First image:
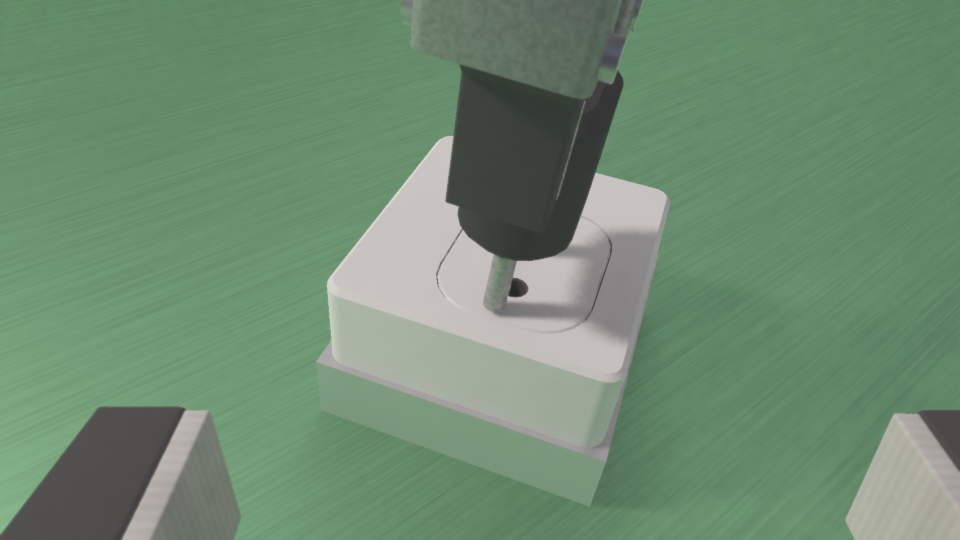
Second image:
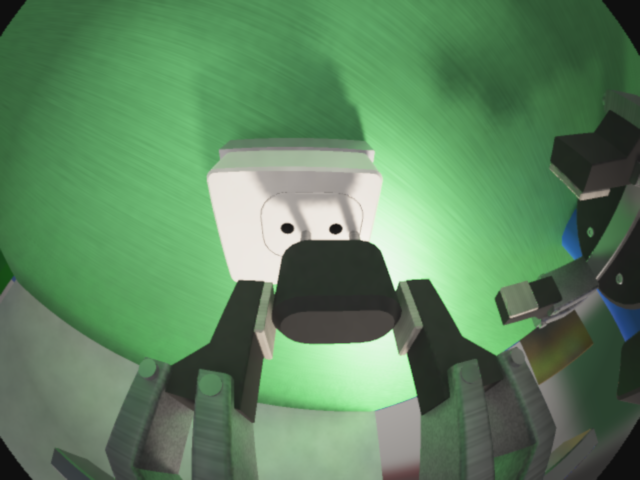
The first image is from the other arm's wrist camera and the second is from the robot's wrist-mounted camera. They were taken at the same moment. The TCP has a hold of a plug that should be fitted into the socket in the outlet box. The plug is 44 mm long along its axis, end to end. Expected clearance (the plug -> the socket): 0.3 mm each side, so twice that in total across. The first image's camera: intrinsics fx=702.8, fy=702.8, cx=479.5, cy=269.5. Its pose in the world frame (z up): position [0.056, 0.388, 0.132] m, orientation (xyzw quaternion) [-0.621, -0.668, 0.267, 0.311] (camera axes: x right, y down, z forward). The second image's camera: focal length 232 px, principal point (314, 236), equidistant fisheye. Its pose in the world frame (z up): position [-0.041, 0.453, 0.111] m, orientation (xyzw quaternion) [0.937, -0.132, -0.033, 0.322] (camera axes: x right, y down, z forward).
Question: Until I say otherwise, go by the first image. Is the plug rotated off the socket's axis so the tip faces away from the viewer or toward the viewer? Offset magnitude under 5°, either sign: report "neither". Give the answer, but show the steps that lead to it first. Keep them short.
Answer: Tip at (507, 275)
10 mm back along its center line: (516, 236)
If it were straight, that would be at (513, 236)
The difference has a component of 0.5 px away from the viewer
At about 3.29 px/mm, that's 0.5 / 3.29 = 0.2 mm
Its rear end leans asin(0.2 / 10) = 1° that way, so its tip points toward the viewer
Answer: neither
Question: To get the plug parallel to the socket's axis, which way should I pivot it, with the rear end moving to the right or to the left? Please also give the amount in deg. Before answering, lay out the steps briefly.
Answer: Tip at (507, 275)
10 mm back along its center line: (516, 236)
If it were straight, that would be at (513, 236)
The difference has a component of 3.9 px to the right
At about 5.27 px/mm, that's 3.9 / 5.27 = 0.7 mm
Its rear end leans asin(0.7 / 10) = 4° that way, so its tip points to the left
Answer: left, 4°
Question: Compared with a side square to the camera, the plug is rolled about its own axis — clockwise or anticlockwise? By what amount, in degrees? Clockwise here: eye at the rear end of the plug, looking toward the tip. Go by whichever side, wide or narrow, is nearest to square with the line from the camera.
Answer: clockwise, 7°
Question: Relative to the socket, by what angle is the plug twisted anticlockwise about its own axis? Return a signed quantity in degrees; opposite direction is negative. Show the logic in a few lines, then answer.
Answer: Across its tip, its midline runs from (497, 272) to (517, 278)
Matched to the socket, that would run from (497, 272) to (517, 279)
So it's rolled about 2° anticlockwise
Answer: +2
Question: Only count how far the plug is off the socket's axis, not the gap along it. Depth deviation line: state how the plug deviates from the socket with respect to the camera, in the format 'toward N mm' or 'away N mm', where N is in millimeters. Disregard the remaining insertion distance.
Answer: toward 6.8 mm
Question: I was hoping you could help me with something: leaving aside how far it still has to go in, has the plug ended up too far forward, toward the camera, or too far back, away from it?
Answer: forward
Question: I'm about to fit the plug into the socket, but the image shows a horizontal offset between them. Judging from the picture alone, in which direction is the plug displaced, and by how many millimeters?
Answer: Left, 3.5 mm.
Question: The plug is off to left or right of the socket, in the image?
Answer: Left
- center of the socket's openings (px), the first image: (527, 258)
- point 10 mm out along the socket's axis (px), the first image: (534, 220)
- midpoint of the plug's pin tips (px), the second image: (330, 234)
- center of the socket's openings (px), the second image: (311, 228)
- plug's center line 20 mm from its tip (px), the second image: (333, 267)
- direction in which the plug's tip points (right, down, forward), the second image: [0.00, -0.55, 0.83]
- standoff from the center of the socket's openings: 0.5 mm
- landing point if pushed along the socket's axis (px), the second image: (330, 233)
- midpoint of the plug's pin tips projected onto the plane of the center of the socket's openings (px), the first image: (506, 277)
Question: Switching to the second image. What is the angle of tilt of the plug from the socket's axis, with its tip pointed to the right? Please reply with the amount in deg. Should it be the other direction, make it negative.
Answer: +1
